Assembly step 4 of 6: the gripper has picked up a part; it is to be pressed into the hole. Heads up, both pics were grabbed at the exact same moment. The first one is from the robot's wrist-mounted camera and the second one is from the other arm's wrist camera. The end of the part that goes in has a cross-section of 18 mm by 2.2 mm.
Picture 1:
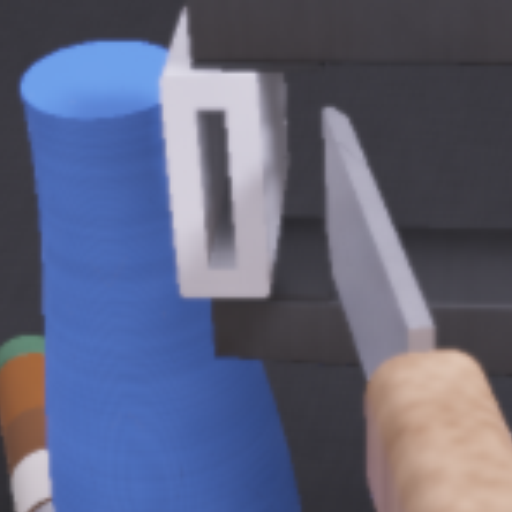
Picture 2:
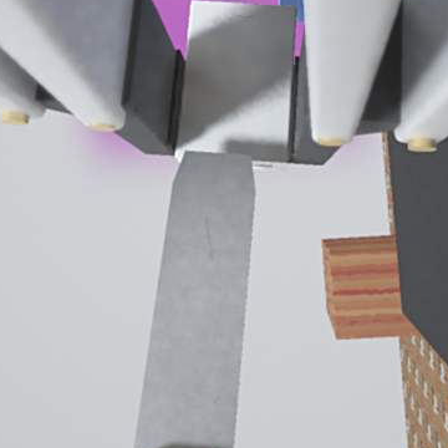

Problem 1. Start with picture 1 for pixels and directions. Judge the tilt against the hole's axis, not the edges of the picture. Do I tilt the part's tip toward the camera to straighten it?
Yes.

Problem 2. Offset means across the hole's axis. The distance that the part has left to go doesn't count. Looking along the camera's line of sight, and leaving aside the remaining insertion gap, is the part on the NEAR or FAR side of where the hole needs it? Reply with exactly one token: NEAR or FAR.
NEAR

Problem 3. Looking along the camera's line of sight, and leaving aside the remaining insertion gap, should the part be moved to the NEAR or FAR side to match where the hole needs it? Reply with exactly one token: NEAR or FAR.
FAR

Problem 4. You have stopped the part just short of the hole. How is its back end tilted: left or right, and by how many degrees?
Right, 10°

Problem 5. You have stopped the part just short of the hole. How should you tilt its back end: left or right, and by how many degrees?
Left, 10°

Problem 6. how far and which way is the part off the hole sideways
12 mm right
